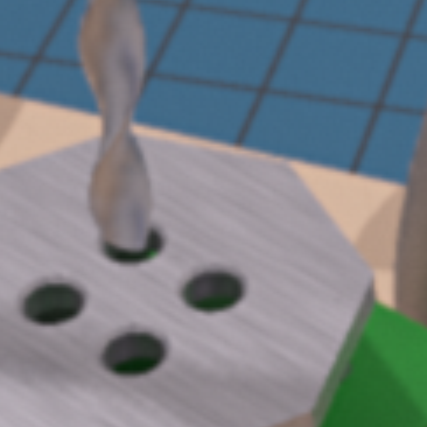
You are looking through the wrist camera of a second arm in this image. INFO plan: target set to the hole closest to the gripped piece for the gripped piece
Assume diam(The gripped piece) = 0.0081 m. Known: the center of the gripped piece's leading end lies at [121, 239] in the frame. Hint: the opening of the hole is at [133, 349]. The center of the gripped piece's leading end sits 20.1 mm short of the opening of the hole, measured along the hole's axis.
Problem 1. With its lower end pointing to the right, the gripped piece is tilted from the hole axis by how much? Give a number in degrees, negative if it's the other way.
-5

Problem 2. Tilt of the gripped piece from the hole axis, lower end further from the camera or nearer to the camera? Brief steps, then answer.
Lower end at [121, 239]
30 mm back along its center line: [110, 14]
If it were straight, that would be at [92, 49]
The difference has a component of 41.7 px further from the camera
At about 5.04 px/mm, that's 41.7 / 5.04 = 8.3 mm
Its top leans asin(8.3 / 30) = 16° that way, so its lower end points nearer to the camera
=> nearer
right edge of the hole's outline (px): [164, 345]
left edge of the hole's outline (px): [101, 354]
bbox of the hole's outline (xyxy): [101, 327, 164, 372]
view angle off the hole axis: 45°
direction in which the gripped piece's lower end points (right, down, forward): [-0.04, 0.88, 0.48]
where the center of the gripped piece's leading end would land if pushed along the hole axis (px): [138, 350]
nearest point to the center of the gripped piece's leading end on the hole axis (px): [116, 239]
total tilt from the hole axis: 17°
